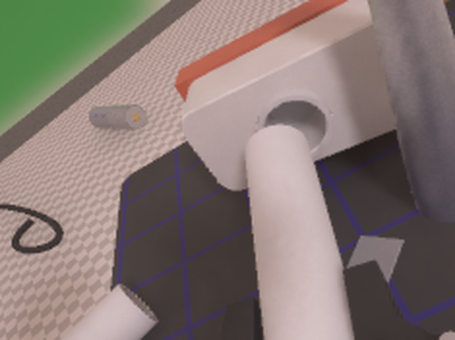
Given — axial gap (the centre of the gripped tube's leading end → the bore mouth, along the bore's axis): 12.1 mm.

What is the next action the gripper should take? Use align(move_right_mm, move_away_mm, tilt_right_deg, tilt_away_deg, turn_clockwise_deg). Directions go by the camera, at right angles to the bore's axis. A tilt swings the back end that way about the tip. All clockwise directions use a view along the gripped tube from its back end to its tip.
align(8.0, -1.7, -5, -1, 0)

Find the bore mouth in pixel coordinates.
(295,130)

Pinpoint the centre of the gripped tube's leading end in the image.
(277,152)

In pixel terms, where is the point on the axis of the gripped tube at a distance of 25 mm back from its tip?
(285,194)

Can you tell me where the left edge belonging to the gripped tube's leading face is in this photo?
(245,157)

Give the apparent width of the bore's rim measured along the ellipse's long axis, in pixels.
63

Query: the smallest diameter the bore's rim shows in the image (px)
53

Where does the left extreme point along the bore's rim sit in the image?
(264,133)

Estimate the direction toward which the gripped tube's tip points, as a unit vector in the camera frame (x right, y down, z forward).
[-0.09, -0.72, 0.69]

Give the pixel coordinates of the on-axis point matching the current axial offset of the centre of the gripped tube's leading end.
(296,147)

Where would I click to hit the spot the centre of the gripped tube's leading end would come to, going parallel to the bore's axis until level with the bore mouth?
(276,135)
